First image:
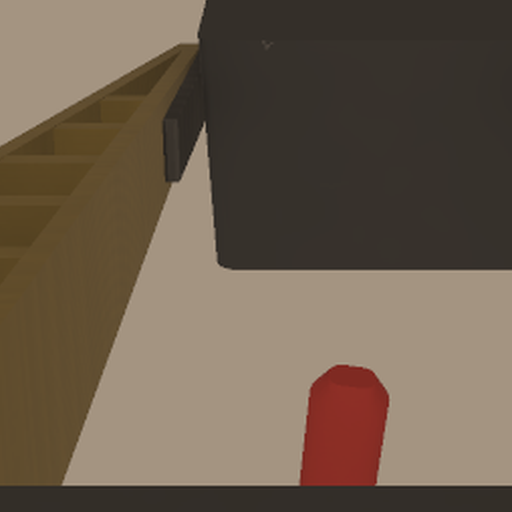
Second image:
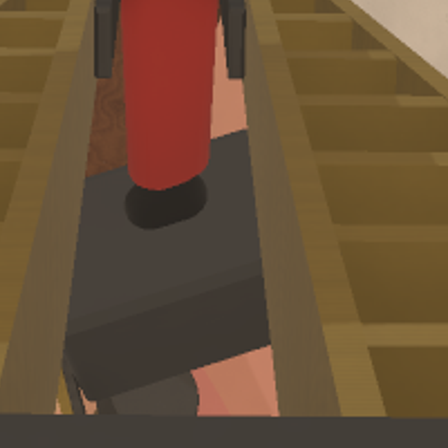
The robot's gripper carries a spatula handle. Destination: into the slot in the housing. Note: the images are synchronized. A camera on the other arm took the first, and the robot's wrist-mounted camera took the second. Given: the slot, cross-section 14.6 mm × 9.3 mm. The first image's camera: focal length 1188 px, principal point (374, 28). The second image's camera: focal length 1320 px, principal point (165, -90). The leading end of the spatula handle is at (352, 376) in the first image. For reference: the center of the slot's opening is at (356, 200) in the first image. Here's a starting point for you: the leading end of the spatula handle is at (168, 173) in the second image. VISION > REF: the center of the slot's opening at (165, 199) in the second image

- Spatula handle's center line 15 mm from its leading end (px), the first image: (342, 444)
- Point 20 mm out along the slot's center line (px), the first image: (357, 302)
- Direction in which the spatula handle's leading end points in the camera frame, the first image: [0.11, -0.87, -0.49]
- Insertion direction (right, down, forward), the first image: [0.00, -0.87, -0.49]
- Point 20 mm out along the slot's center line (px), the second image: (153, 146)
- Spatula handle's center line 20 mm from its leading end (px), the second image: (169, 107)
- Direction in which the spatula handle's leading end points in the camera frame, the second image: [0.00, 0.62, 0.79]
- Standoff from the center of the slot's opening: 27 mm
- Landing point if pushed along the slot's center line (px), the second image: (184, 243)
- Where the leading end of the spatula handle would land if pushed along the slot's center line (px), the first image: (350, 238)
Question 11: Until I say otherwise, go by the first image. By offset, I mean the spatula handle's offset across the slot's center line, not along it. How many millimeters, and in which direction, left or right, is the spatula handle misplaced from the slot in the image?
1 mm, left
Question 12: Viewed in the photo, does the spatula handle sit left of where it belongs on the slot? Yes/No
Yes
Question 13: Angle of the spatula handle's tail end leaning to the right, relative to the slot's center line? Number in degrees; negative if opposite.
-6
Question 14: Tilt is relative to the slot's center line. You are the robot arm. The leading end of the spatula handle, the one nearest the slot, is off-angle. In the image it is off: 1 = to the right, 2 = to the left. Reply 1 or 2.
1
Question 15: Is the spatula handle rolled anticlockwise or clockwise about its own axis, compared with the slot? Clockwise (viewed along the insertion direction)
Anticlockwise
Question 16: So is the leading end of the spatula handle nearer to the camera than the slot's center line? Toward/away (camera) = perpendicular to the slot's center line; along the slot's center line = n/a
Yes
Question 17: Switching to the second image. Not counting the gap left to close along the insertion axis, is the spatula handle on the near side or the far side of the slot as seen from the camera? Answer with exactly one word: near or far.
near
